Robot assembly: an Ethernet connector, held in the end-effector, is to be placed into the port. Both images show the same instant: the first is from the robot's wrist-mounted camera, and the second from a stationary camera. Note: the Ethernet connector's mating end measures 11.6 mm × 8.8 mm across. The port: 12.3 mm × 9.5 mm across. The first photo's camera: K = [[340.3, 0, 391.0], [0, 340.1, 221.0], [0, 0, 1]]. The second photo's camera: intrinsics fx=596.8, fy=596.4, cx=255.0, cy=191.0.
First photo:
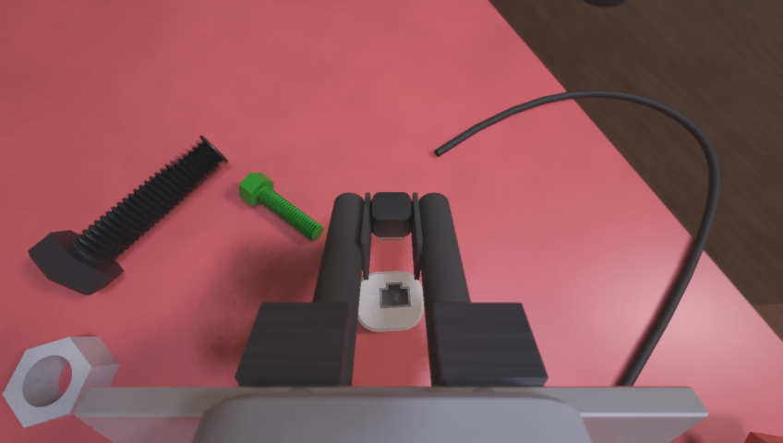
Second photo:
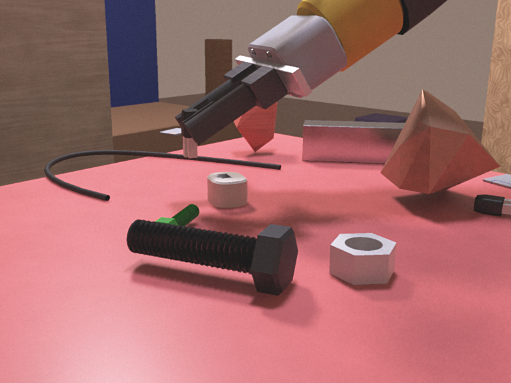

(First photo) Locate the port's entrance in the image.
(394, 297)

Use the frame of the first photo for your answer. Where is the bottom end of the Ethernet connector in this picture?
(391, 233)

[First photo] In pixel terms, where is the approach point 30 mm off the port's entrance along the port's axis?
(395, 288)

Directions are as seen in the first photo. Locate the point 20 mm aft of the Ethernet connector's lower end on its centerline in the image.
(391, 218)

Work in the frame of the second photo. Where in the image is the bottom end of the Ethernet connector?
(191, 156)

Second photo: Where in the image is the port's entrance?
(224, 176)

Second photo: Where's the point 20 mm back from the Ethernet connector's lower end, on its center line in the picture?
(190, 129)

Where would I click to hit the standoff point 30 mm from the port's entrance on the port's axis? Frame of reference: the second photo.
(224, 137)

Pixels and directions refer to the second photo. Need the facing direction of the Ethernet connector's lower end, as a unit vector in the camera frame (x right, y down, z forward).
[-0.01, 0.96, 0.28]

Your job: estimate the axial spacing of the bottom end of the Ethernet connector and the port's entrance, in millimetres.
17.5

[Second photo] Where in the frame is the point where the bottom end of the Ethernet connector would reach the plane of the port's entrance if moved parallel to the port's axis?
(191, 179)

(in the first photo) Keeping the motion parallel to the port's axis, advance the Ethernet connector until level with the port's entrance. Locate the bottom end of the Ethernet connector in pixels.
(391, 243)

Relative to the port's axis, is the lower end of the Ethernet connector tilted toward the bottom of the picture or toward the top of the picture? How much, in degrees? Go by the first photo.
0°

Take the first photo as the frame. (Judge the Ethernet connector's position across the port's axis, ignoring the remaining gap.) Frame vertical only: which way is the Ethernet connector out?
Toward the top

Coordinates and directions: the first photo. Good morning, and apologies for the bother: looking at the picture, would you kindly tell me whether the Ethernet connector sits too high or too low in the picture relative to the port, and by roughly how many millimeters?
Too high, by 25.6 mm

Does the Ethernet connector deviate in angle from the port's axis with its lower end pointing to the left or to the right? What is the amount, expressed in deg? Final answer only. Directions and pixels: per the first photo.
0°

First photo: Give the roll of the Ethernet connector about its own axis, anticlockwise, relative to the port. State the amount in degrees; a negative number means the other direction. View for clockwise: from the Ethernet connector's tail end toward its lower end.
-3

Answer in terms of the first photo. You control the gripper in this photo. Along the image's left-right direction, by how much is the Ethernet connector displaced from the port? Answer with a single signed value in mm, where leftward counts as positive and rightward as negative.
+1.6 mm

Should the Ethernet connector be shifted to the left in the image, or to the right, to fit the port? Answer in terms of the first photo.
It should be shifted to the right.

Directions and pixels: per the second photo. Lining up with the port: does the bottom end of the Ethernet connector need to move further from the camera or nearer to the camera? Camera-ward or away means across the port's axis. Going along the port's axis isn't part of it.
further

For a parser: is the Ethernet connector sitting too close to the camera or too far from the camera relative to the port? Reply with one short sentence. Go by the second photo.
It is too close to the camera.
